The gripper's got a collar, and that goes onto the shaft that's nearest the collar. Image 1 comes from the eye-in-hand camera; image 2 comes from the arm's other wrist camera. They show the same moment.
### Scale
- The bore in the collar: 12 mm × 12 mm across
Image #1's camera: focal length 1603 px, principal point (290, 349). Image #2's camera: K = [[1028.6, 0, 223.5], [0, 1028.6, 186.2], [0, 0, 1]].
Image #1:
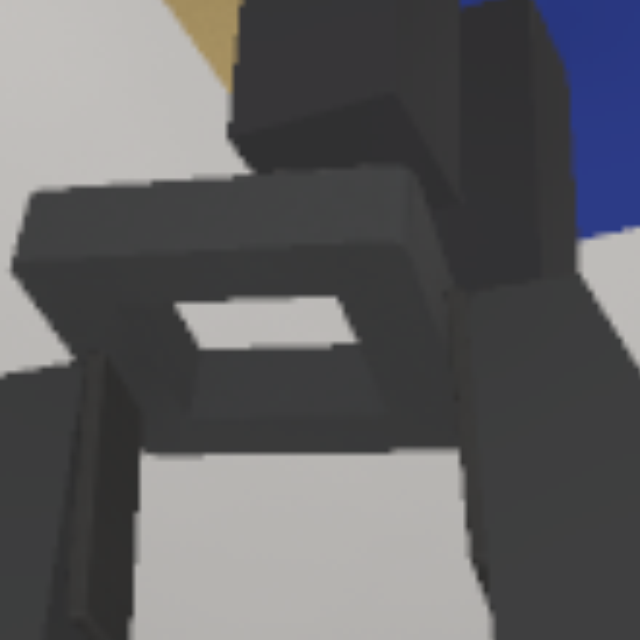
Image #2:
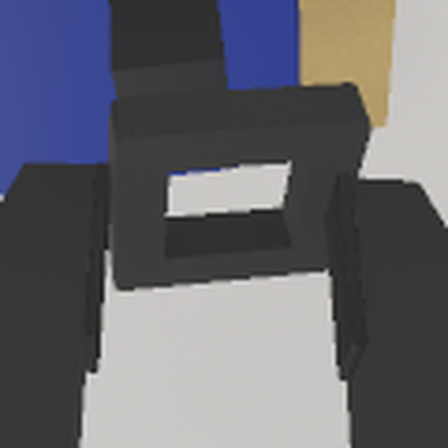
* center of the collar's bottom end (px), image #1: (268, 289)
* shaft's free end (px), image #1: (346, 172)
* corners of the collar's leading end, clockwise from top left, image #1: (23, 187), (413, 159), (486, 379), (157, 389)
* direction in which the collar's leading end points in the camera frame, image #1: [0.13, -0.85, 0.51]
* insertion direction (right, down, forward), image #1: [0.05, -0.83, 0.56]
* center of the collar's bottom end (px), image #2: (225, 170)
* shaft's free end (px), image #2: (174, 104)
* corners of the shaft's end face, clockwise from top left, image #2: (110, 72), (225, 58), (233, 133), (128, 145)
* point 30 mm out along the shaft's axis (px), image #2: (196, 397)
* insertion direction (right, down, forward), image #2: [-0.08, -0.79, 0.61]
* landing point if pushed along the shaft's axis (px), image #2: (218, 105)
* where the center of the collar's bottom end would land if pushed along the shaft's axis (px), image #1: (277, 179)
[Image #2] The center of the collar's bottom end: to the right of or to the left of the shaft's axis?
right
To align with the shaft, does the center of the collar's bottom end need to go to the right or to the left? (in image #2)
left
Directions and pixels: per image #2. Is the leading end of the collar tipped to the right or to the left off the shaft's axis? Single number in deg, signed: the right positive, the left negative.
-5.3
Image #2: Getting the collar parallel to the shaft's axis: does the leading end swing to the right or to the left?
right
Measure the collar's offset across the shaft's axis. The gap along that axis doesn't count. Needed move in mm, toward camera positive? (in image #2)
0.7 mm
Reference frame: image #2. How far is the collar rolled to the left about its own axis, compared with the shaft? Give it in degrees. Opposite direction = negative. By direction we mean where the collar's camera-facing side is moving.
-9.8
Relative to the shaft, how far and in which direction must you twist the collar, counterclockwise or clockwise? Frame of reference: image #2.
Twist it 9.8° counterclockwise.
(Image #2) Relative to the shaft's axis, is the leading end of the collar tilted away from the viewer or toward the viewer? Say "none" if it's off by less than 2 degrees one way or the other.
none
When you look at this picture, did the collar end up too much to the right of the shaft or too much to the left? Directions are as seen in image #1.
left
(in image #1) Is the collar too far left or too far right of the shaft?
left
